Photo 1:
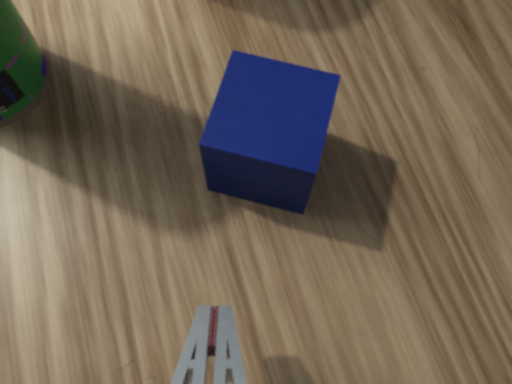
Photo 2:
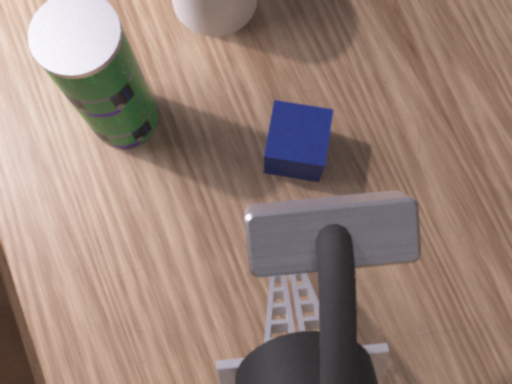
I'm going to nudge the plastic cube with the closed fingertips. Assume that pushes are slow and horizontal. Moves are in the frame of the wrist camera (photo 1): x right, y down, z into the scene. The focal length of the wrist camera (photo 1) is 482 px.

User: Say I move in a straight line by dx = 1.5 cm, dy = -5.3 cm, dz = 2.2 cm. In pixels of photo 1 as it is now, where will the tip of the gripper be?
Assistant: (259, 157)

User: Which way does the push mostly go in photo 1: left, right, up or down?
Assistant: up

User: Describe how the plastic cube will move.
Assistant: It slides along with almost no turn.

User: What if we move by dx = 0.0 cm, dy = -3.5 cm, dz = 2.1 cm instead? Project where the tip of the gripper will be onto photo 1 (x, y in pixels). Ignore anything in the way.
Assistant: (219, 204)
